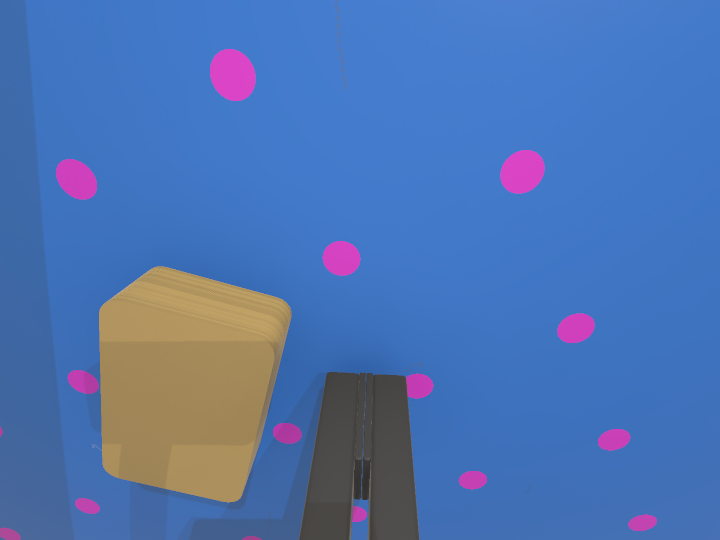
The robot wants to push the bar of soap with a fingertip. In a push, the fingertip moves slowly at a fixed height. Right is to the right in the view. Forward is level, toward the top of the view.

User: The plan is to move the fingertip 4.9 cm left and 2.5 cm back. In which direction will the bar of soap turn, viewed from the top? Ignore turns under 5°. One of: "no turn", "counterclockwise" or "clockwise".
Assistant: clockwise

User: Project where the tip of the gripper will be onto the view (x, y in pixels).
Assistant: (241, 438)

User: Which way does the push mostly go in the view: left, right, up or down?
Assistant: left
